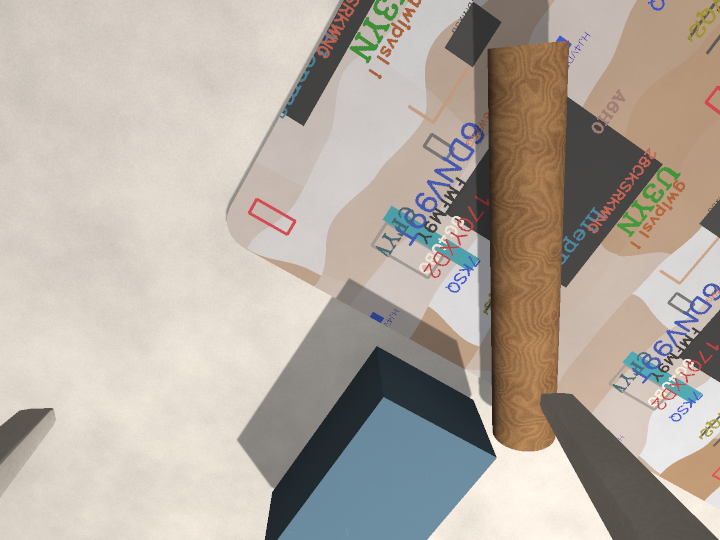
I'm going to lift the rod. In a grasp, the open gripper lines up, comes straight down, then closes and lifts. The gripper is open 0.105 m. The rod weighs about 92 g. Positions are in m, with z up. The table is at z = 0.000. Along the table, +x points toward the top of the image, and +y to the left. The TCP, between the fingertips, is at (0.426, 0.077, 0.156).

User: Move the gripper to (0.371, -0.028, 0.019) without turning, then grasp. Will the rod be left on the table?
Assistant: No.
